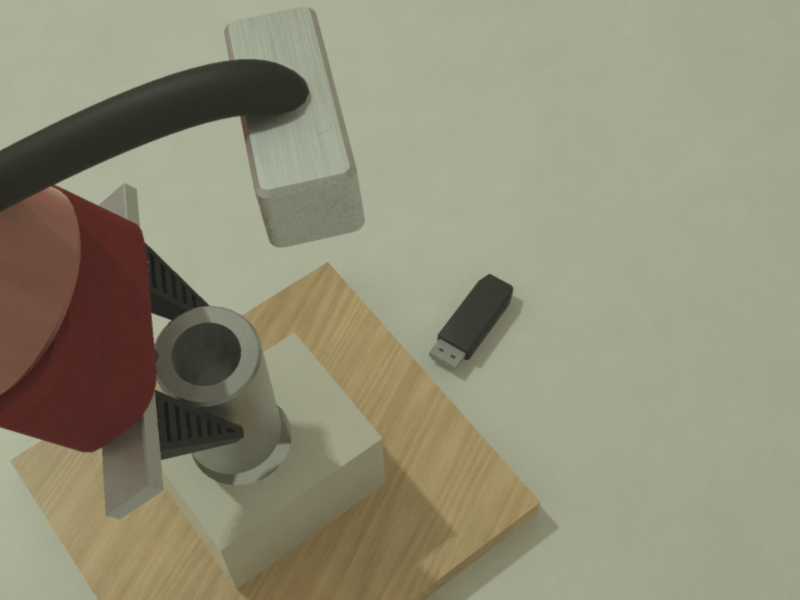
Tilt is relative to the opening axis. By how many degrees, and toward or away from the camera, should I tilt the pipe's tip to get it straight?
5 degrees, toward the camera.
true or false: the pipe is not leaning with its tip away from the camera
false
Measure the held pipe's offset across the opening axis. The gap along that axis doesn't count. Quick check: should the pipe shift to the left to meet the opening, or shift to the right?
It should shift to the right.
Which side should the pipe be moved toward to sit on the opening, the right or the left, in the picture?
right
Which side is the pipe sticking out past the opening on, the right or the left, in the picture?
left
